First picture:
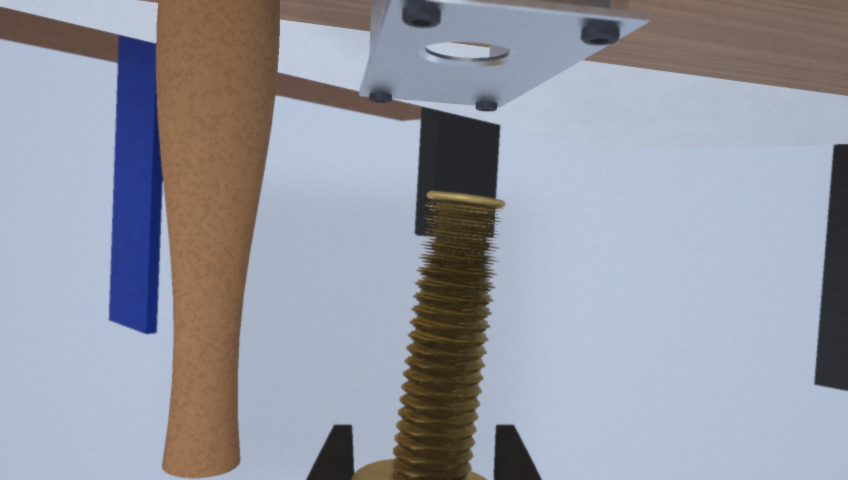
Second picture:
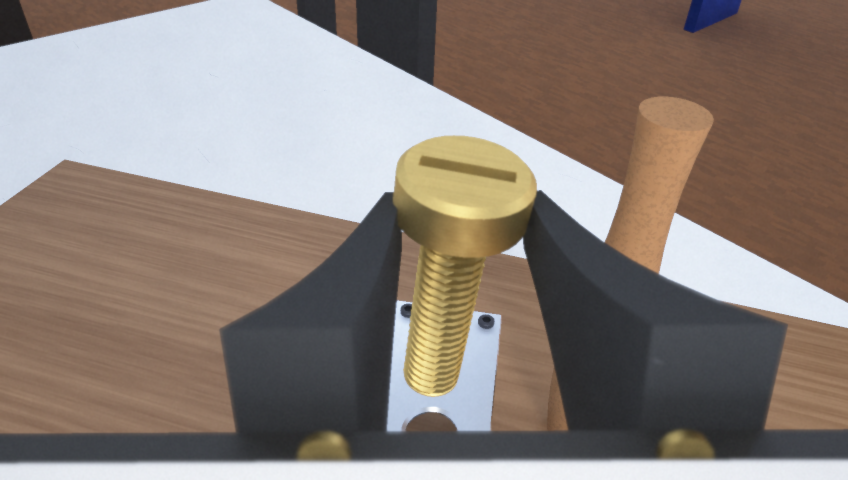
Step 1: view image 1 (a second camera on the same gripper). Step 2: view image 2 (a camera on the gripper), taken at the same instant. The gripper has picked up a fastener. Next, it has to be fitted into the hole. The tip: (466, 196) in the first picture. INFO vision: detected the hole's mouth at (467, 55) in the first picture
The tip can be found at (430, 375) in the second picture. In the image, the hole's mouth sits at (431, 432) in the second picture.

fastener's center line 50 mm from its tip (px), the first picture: (433, 448)
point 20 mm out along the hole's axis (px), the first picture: (461, 159)
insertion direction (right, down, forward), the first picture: [0.06, -1.00, -0.04]
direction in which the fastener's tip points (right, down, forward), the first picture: [0.13, -0.99, -0.03]
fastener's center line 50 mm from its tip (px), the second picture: (455, 239)
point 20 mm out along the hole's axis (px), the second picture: (434, 391)
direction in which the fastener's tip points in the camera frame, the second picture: [-0.11, 0.76, 0.64]
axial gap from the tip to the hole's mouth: 27.0 mm
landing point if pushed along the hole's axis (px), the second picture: (427, 431)
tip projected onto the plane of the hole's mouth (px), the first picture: (474, 56)
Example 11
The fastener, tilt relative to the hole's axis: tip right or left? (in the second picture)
left
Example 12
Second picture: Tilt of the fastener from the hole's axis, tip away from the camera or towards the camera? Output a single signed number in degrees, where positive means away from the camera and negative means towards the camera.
0
